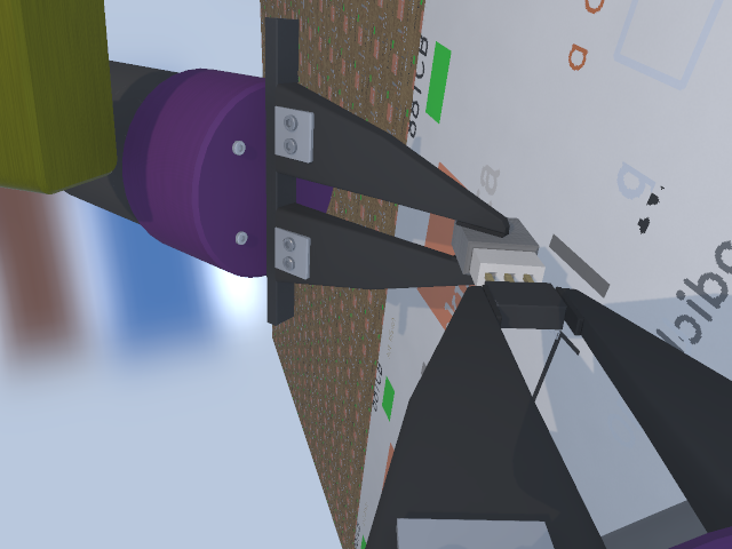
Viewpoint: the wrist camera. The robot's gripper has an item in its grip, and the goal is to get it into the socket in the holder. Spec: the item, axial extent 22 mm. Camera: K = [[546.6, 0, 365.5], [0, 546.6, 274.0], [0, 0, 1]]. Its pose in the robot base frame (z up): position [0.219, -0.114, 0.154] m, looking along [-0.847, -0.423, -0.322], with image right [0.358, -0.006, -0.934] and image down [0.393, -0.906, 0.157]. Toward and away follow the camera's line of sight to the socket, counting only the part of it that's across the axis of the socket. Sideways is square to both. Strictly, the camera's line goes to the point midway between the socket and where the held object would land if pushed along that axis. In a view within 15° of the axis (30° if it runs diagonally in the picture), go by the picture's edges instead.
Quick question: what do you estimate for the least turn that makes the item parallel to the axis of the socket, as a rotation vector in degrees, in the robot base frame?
[0, 0, 0]

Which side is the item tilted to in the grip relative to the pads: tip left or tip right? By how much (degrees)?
0°

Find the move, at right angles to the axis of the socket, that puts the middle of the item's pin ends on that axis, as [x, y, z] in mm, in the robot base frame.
[0.8, -2.5, -2.1]

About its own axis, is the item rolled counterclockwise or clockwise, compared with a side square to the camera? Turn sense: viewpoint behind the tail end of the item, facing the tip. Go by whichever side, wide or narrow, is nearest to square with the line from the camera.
clockwise

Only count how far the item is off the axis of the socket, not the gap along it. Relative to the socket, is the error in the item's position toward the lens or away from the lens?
Toward the lens

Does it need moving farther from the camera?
Yes.

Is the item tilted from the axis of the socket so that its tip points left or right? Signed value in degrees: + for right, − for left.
0

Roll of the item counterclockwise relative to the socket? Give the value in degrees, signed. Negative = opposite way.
2
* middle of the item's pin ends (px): (506, 276)
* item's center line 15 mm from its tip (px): (521, 302)
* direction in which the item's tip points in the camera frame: [0.00, -0.42, 0.91]
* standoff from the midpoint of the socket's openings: 4.3 mm
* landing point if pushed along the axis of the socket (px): (503, 269)
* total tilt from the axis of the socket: 0°
